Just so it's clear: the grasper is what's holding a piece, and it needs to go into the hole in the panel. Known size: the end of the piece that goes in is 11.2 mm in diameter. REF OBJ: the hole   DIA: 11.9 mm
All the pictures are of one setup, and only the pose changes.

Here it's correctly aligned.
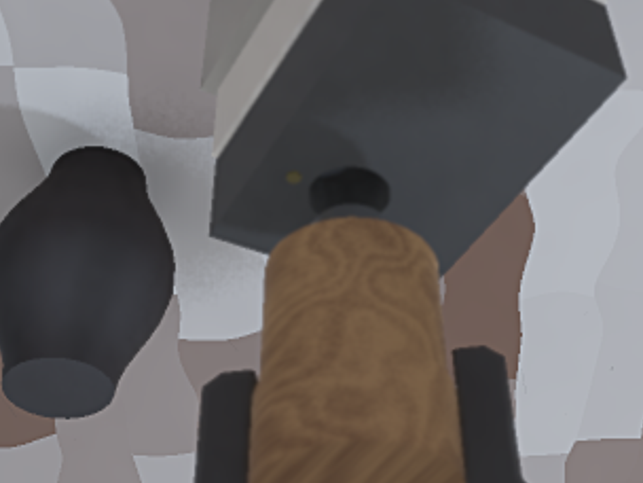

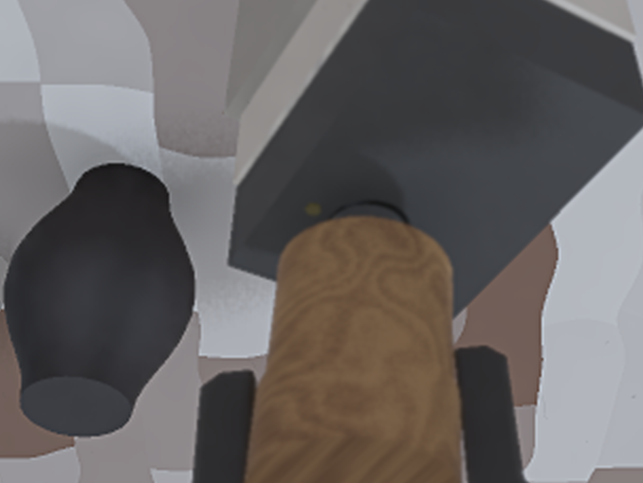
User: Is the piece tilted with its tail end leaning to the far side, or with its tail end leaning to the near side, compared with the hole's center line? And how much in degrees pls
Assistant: near side, 0.4°

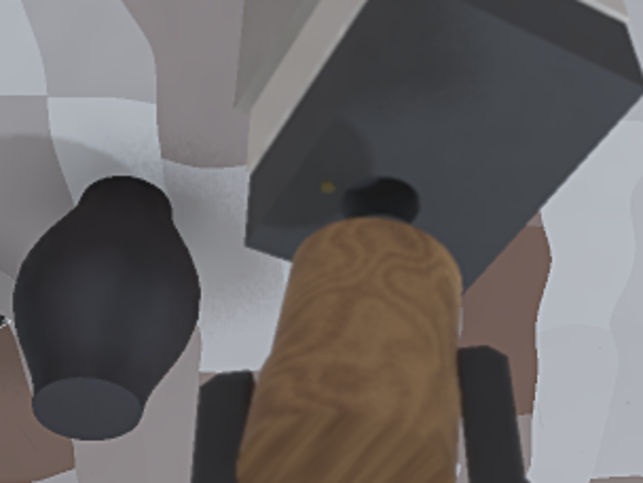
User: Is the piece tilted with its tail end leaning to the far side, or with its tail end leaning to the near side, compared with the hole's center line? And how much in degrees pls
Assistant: near side, 4.7°
